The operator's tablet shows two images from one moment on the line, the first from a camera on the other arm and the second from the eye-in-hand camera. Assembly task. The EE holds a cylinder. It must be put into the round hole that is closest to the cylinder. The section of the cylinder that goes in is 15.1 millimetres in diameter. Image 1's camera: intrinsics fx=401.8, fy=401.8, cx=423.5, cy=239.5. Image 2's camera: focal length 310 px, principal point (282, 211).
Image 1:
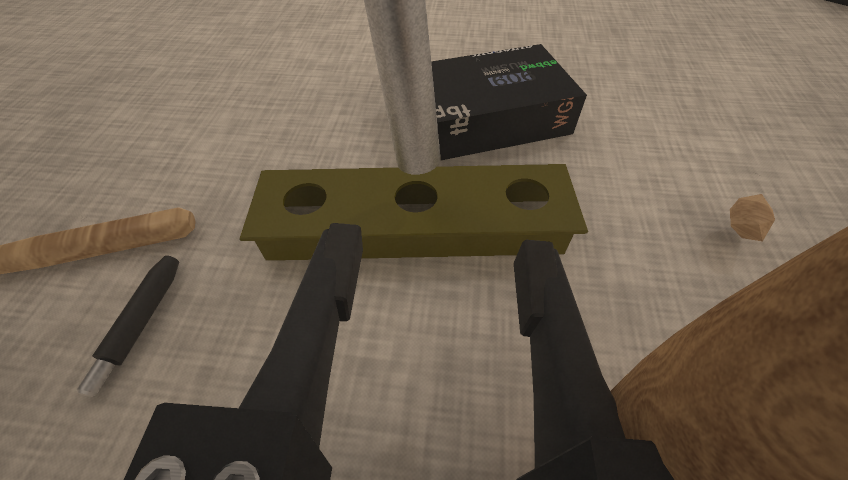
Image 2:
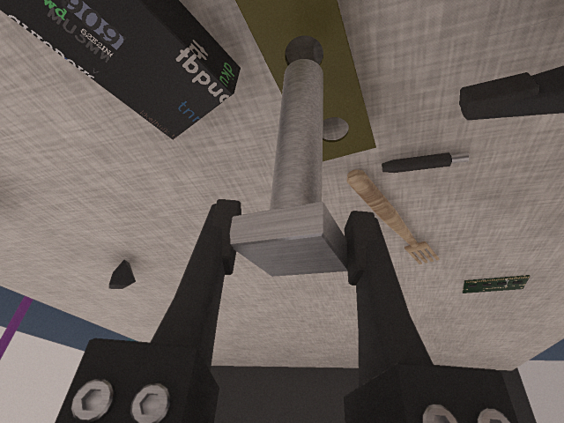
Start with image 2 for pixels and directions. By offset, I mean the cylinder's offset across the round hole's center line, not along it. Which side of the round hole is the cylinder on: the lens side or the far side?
the lens side

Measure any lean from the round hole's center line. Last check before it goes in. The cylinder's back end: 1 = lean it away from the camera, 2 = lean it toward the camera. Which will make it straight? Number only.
2

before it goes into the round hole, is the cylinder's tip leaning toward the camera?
yes
